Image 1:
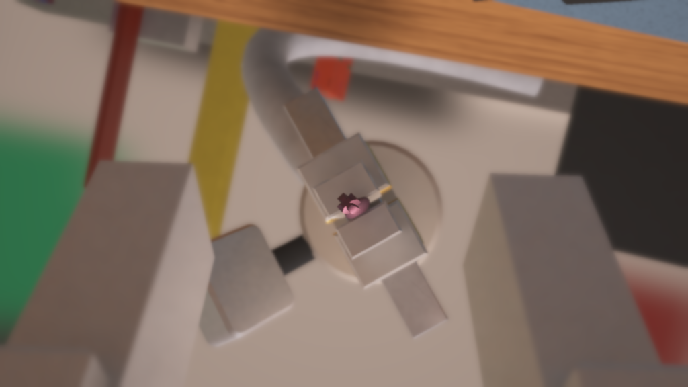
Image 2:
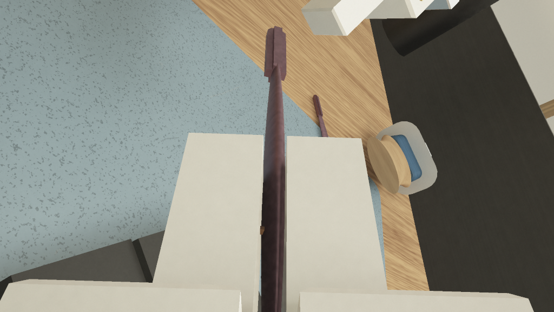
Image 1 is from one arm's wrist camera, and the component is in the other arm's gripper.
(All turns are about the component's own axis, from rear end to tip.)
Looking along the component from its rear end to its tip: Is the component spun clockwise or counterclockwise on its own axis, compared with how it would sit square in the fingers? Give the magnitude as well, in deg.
clockwise, 14 degrees
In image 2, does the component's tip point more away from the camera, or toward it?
away
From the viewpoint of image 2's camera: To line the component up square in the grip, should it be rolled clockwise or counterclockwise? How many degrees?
counterclockwise, 14 degrees
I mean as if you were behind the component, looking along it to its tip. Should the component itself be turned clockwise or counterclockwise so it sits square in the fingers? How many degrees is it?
counterclockwise, 14 degrees
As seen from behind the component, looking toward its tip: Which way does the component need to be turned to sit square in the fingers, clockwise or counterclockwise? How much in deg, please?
counterclockwise, 14 degrees
